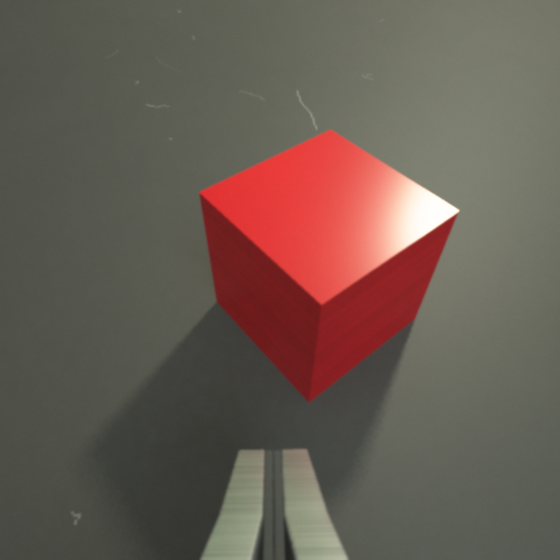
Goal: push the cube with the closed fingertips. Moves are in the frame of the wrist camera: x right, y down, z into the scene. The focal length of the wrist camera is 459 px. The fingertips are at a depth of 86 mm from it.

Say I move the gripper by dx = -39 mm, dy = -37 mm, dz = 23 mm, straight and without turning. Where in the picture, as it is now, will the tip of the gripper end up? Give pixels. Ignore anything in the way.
(109, 287)

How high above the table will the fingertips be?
36 mm

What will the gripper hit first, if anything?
Nothing

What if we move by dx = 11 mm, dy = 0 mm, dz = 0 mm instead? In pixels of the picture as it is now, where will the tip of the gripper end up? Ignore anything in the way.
(334, 488)

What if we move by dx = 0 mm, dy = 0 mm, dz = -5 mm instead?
(273, 500)
